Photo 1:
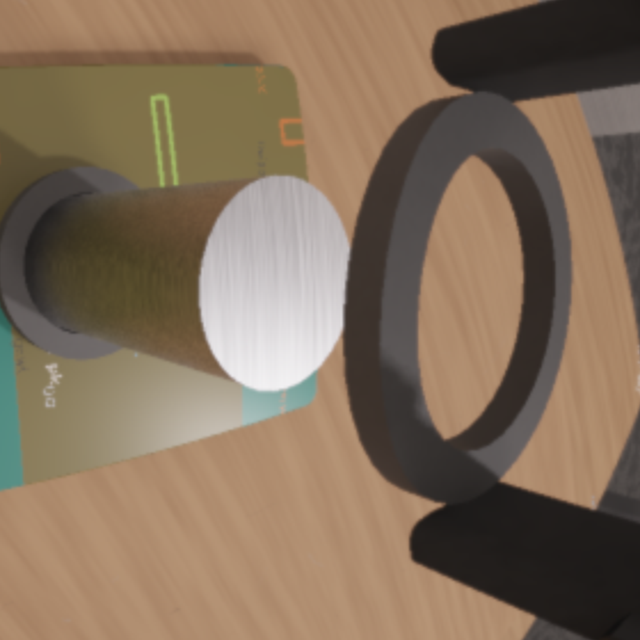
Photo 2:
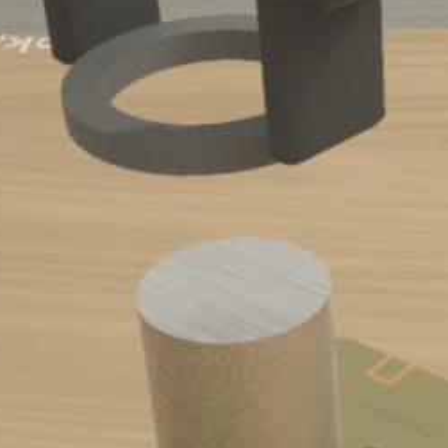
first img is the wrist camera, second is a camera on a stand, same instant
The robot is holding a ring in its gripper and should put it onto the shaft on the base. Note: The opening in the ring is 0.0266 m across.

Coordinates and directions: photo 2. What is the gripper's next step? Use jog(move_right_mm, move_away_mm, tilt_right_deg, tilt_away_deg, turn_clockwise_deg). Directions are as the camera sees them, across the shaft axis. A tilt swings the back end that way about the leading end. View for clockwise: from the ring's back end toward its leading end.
jog(0.2, -0.3, 0, 0, 0)
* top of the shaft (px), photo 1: (283, 283)
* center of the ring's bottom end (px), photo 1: (462, 297)
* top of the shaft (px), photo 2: (233, 287)
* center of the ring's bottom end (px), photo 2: (213, 106)
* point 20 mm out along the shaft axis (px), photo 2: (219, 152)
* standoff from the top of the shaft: 26.2 mm
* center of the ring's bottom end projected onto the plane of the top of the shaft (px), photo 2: (232, 286)
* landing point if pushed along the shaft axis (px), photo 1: (283, 281)
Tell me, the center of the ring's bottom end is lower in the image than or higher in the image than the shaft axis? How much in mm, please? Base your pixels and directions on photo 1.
higher, 0.3 mm
